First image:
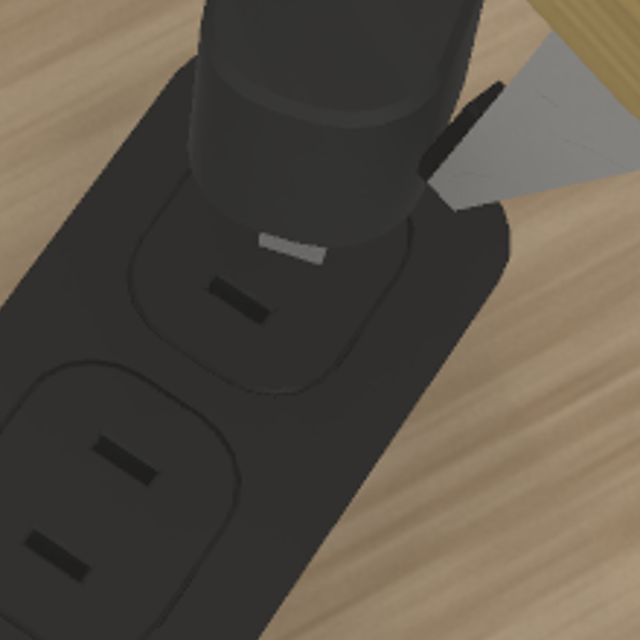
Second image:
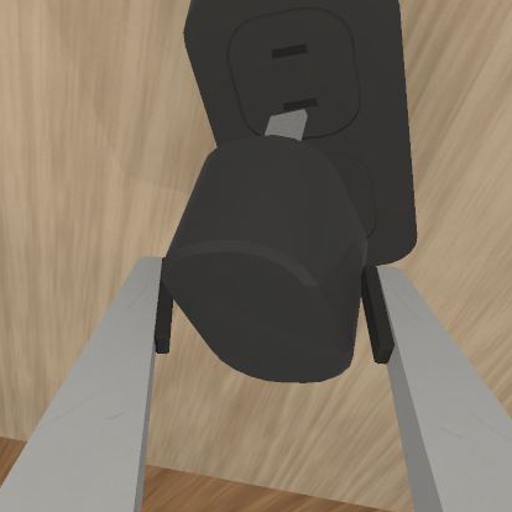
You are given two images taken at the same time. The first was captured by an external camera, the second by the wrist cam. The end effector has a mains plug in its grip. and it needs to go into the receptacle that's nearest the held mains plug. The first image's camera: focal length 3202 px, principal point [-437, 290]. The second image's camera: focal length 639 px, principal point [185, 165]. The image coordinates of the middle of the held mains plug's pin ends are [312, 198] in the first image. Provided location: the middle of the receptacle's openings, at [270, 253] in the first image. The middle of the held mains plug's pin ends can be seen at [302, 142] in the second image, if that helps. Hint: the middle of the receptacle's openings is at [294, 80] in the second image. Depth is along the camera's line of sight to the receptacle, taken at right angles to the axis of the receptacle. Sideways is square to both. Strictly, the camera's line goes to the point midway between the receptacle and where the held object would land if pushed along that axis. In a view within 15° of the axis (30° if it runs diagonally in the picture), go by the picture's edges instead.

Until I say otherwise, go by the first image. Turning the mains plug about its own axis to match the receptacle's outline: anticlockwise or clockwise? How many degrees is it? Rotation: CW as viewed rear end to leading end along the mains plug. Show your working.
Across its leading end, its midline runs from [281, 189] to [343, 208]
Matched to the receptacle, that would run from [284, 184] to [340, 213]
So it's rolled about 12° anticlockwise
=> clockwise, 12 deg

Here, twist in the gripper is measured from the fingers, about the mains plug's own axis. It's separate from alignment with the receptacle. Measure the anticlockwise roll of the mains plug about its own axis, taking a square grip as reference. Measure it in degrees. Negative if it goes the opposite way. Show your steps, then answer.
Across its leading end, its midline runs from [281, 189] to [343, 208]
Square in the fingers, that would run from [290, 178] to [334, 219]
So it's rolled about 28° anticlockwise
=> 28

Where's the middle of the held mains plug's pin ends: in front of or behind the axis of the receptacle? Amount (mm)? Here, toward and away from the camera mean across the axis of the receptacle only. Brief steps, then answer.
The first image: leading end at [312, 198], receptacle at [270, 253]
The second image: leading end at [302, 142], receptacle at [294, 80]
Let g be the gap along the axis, d the offset away from the first image's camera, and s the offset to the right in the first image
s ≈ 0.9 mm
In the first image it looks 6.7 mm out along the axis: 0.47 g + 0.88 d = 6.7
In the second image it looks 11.0 mm out along the axis: 0.55 g - 0.81 d - 0.2 s = 11.0
Solving: g = 17.7 mm, d = -1.8 mm
=> in front, 1.8 mm

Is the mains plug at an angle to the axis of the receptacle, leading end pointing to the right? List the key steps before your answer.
Leading end at [312, 198]
30 mm back along its center line: [341, 26]
If it were straight, that would be at [394, 56]
The difference has a component of 60.6 px to the left
At about 11.24 px/mm, that's 60.6 / 11.24 = 5.4 mm
Its rear end leans asin(5.4 / 30) = 10° that way, so its leading end points to the right
=> yes

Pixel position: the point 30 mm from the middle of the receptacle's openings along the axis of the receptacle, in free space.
[344, 123]

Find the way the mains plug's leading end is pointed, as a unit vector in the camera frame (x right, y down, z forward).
[0.11, 0.50, 0.86]

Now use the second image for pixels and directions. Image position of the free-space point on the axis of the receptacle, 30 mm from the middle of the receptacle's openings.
[295, 182]

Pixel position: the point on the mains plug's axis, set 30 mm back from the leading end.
[268, 273]

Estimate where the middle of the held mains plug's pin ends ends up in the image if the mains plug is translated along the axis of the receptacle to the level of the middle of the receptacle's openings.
[301, 86]

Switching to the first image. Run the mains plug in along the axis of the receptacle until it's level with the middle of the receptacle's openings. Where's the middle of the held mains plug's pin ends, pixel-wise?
[270, 271]

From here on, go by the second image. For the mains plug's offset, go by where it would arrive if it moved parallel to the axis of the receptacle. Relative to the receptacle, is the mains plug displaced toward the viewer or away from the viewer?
Away from the viewer

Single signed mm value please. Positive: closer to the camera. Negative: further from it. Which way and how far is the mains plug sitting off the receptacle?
-1.6

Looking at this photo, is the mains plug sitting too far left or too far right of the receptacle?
It's sitting too far right.

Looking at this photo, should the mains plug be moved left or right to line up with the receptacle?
It should be moved left.
